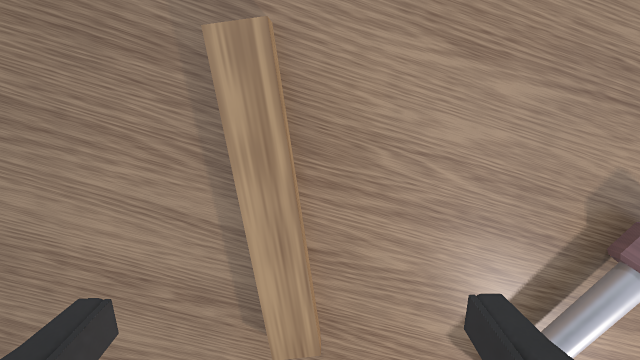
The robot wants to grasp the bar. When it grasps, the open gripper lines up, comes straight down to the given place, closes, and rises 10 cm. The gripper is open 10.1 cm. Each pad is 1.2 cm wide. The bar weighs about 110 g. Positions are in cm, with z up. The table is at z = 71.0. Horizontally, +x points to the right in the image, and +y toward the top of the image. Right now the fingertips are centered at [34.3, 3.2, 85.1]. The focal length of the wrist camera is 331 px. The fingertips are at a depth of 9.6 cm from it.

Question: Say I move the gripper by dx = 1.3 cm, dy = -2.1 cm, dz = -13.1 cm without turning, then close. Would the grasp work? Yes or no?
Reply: No
